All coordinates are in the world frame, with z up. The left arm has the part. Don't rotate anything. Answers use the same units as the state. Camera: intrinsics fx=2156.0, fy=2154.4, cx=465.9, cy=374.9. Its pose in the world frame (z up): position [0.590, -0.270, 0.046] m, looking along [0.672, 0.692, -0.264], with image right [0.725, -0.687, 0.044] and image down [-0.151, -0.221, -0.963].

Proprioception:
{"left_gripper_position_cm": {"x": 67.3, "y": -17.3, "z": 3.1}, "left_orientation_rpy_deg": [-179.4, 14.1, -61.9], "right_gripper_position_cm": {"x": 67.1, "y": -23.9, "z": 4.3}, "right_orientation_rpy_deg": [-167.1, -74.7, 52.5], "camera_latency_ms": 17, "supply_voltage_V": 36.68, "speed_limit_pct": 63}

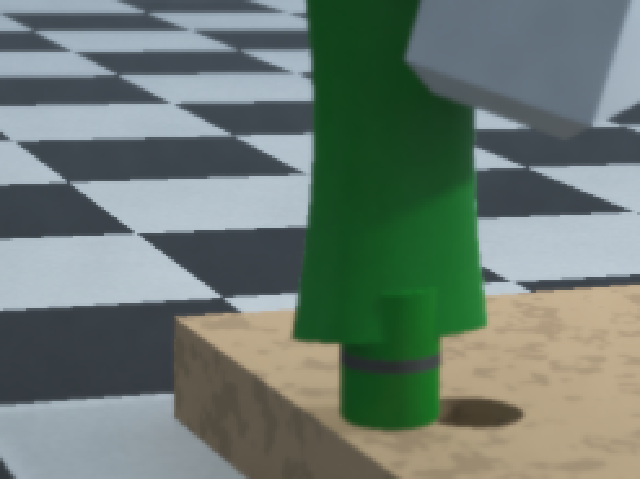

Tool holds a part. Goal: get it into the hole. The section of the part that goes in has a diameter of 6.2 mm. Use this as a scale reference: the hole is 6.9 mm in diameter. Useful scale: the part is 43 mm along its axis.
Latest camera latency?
17 ms

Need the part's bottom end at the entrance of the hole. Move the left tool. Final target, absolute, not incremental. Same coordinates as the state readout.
{"x": 67.8, "y": -17.5, "z": 3.1}
